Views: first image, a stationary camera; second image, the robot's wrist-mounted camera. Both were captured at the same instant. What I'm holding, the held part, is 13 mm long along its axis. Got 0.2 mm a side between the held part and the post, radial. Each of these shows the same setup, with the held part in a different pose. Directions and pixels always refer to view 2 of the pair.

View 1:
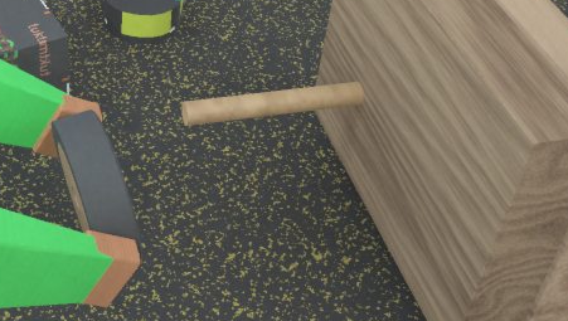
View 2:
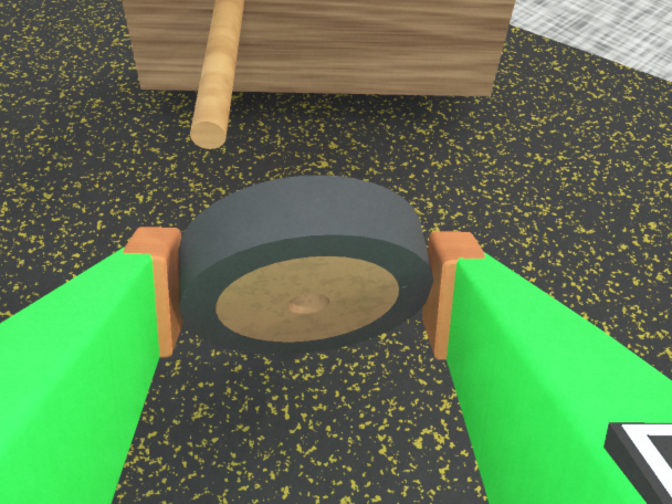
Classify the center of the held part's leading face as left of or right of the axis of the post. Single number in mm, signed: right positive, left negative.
+21.7
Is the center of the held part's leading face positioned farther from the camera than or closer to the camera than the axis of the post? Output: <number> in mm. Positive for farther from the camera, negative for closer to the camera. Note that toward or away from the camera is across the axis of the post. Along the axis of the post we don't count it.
+3.9
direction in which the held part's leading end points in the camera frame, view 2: [-0.12, -0.84, 0.53]

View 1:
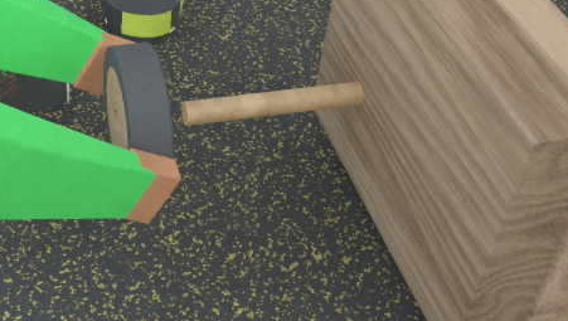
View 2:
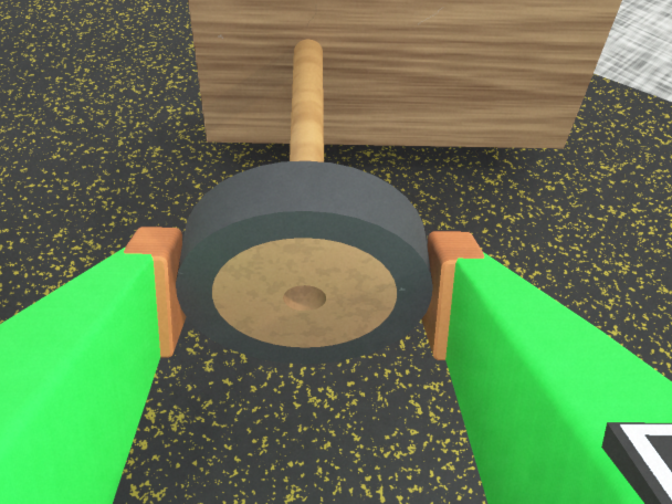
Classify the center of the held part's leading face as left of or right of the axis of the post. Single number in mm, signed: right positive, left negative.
0.0
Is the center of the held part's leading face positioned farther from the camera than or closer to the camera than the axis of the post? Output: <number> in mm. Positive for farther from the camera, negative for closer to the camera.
0.0
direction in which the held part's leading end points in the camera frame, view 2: [-0.01, -0.75, 0.66]

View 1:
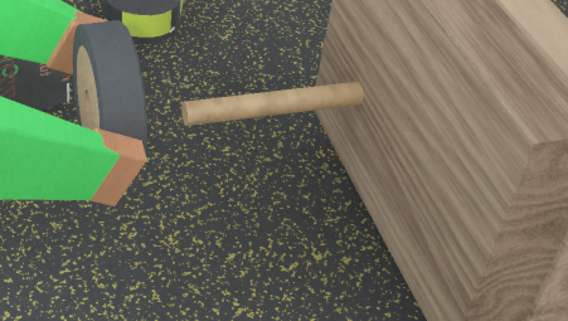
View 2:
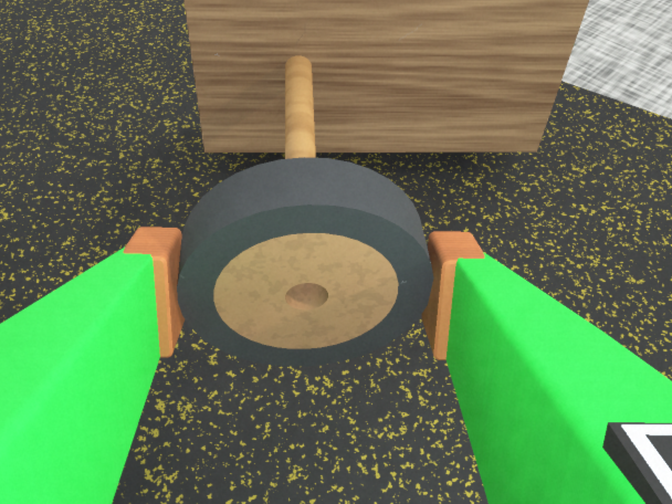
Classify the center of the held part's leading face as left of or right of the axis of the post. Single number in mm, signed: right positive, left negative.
+0.2
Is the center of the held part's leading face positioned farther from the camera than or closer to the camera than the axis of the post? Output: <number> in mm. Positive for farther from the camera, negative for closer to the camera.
-9.9
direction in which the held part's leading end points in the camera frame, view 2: [-0.07, -0.73, 0.68]
